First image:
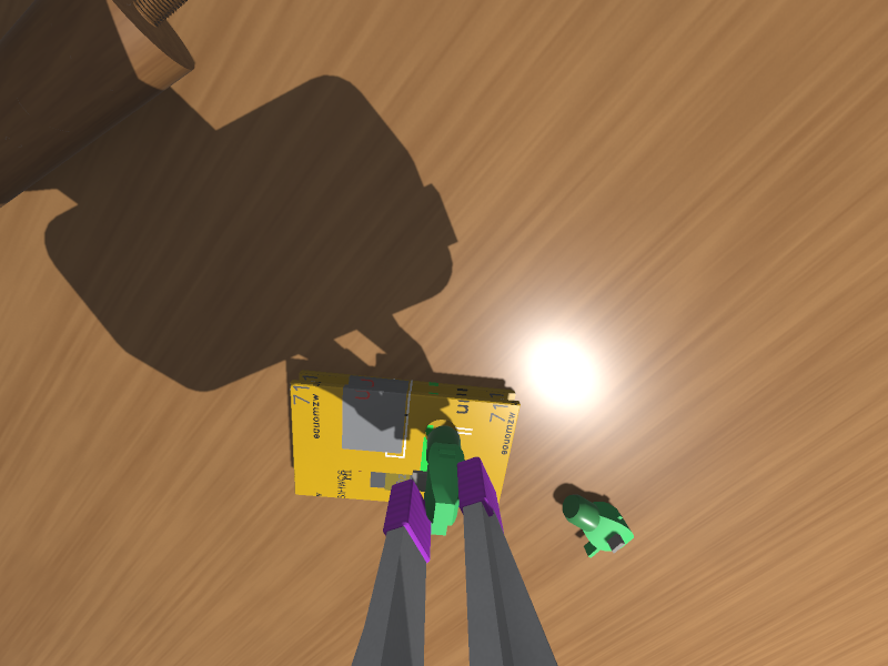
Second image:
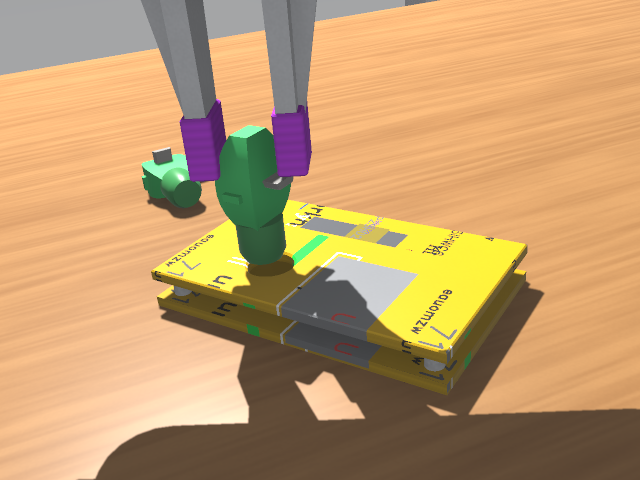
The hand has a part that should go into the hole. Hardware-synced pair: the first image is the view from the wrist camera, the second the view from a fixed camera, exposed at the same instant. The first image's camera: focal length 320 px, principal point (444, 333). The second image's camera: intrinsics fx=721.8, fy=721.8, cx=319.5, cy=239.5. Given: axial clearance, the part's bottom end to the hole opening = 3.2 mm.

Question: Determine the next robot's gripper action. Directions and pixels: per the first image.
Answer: Move the part 1.1 mm left and 1.3 mm away from the camera. Then slide it straight in.
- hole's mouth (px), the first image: (441, 434)
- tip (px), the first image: (443, 436)
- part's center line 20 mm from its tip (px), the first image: (443, 473)
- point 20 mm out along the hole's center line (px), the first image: (441, 470)
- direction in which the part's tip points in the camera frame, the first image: [0.00, -0.32, 0.95]
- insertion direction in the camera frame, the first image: [-0.01, -0.32, 0.95]
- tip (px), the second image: (263, 255)
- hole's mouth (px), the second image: (270, 263)
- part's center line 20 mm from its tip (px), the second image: (255, 189)
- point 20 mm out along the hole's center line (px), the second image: (261, 198)
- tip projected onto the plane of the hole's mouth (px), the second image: (265, 265)
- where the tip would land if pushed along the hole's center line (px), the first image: (443, 431)
